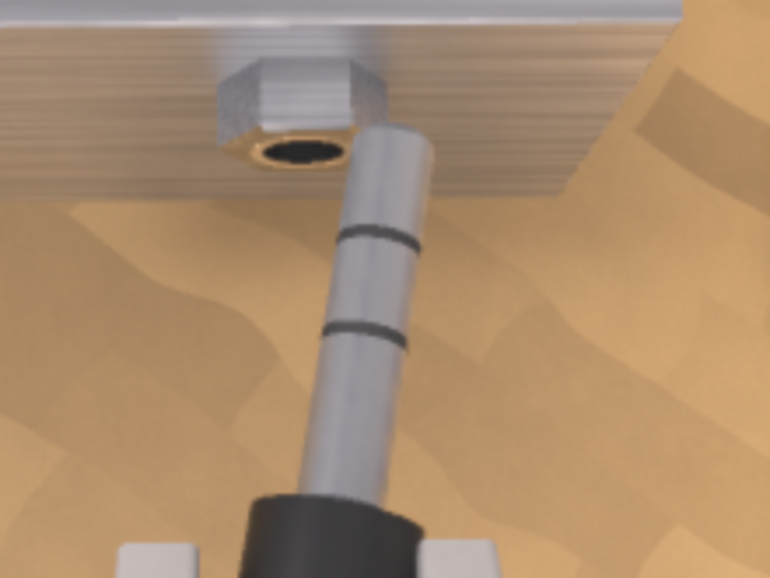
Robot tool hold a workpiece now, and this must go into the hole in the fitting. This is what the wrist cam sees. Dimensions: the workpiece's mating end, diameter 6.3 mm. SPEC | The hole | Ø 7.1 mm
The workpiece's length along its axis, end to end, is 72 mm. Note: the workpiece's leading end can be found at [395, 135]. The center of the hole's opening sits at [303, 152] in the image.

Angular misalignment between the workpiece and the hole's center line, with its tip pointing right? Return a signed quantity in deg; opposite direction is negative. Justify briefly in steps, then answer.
Tip at [395, 135]
30 mm back along its center line: [337, 519]
If it were straight, that would be at [411, 534]
The difference has a component of 74.1 px left
At about 14.2 px/mm, that's 74.1 / 14.2 = 5.2 mm
Its tail end leans asin(5.2 / 30) = 10° that way, so its tip points right
Final answer: 10
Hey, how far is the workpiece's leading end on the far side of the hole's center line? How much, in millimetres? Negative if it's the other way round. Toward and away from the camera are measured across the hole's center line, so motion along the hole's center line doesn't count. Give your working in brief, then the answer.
Tip at [395, 135], hole at [303, 152]
Gap along the axis ≈ 1.9 mm
Pushed straight in, it lands at [394, 112]
Its miss has a component of 36.5 px to the near side
Scale that way ≈ 3.77 px/mm
Offset = 36.5 / 3.77 = 9.7 mm
Final answer: -9.7
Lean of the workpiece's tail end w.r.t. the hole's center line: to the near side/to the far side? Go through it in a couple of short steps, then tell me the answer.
If it were straight, the workpiece would be seen about 72° from end-on
It's seen about 64° from end-on
Its tail end leans 72 - 64 = 8° to the near side, so its tip points to the far side
Final answer: Near side
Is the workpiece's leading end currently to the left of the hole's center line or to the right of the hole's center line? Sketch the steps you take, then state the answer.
Tip at [395, 135], hole at [303, 152]
Gap along the axis ≈ 1.9 mm
Pushed straight in, it lands at [394, 112]
Its miss has a component of 92.1 px right
Scale that way ≈ 12.31 px/mm
Offset = 92.1 / 12.31 = 7.5 mm
Final answer: Right
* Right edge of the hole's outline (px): [345, 150]
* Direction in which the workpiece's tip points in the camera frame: [0.17, -0.88, 0.45]
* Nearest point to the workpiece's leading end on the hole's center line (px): [303, 173]
